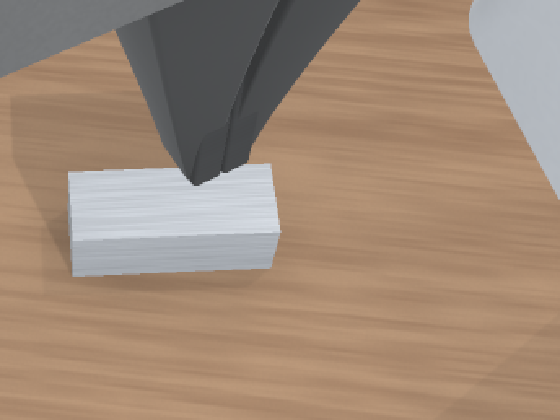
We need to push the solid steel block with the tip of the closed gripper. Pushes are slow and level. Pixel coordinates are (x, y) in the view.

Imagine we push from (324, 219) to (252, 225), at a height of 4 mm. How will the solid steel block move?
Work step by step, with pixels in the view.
In the view, it goes mostly left.
The center of mass is at (170, 220). Projected to the push's height, it's at (169, 231).
The push's line passes through the center of mass.
Pushing left, through the center of mass, slides it with almost no turn.
Answer: It slides along with almost no turn.
